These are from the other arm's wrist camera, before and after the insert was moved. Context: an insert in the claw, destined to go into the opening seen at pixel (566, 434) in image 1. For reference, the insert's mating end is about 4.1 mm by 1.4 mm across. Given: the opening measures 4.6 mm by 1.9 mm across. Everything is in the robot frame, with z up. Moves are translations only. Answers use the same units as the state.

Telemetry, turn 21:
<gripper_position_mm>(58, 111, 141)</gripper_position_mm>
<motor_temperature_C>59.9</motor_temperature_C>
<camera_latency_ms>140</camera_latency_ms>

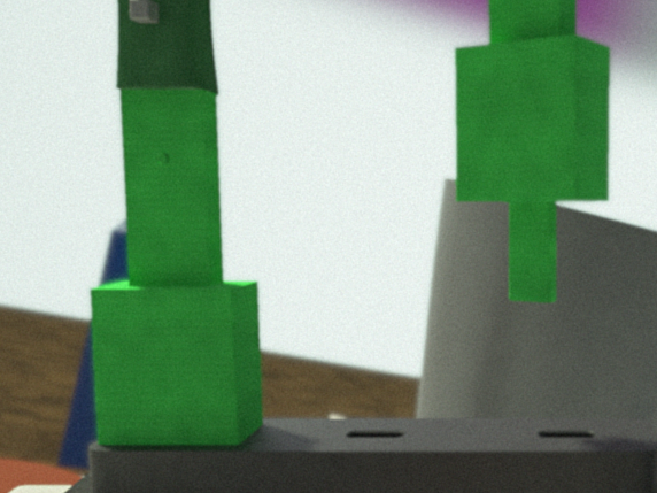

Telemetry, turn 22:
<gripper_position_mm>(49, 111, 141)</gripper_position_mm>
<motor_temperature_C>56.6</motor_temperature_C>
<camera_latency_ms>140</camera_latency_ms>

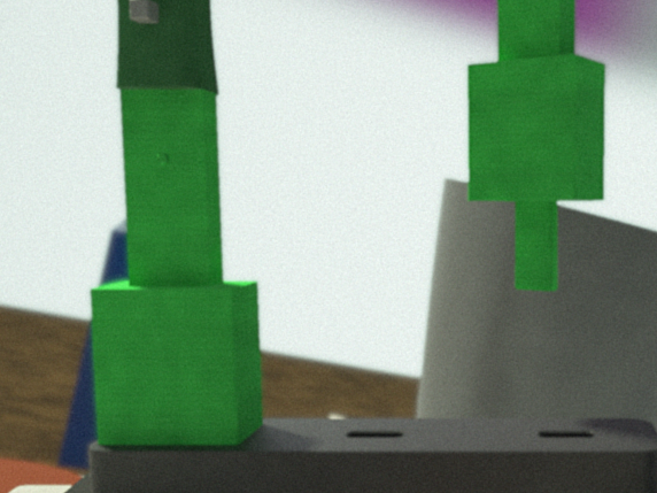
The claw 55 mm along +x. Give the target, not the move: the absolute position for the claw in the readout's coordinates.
(104, 111, 141)
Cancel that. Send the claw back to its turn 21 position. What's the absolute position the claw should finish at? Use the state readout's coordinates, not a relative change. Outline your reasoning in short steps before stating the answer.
Now at (49, 111, 141)
Move by (9, 0, 0)
x: 49 + 9 = 58
y: 111 + 0 = 111
z: 141 + 0 = 141
Final answer: (58, 111, 141)
